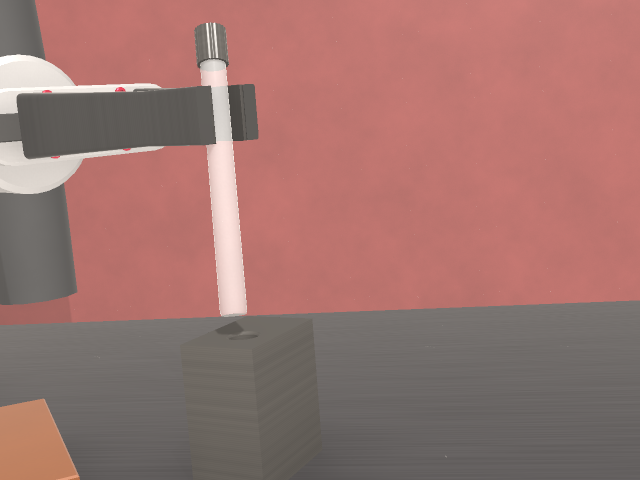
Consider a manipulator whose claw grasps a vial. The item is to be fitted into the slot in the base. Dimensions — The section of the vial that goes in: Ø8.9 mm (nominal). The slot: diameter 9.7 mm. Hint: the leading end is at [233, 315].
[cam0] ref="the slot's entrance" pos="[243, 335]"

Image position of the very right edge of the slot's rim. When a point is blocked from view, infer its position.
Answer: [258, 334]

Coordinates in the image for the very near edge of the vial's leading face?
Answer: [233, 313]

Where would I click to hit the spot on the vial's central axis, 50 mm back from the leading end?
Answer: [221, 168]

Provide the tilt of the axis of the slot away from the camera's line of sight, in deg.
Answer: 76 degrees

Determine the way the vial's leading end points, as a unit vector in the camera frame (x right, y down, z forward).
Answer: [0.11, 0.98, -0.19]

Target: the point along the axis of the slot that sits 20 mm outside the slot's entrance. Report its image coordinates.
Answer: [238, 275]

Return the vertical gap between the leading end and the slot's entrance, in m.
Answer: 0.007 m

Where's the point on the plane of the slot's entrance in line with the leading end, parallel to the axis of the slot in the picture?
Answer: [235, 335]

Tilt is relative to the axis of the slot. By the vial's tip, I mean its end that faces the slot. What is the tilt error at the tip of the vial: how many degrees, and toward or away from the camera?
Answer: 18° toward the camera

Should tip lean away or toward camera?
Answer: away
